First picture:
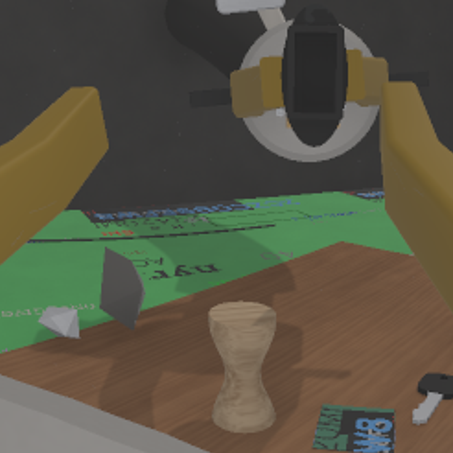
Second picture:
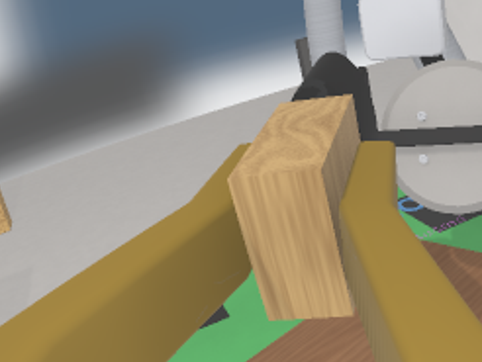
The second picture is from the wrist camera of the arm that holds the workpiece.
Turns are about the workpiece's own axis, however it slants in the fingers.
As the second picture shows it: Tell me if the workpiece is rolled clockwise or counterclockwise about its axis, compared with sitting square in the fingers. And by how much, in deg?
5.6° counterclockwise

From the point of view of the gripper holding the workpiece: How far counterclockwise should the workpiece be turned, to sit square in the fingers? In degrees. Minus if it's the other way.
-5.6
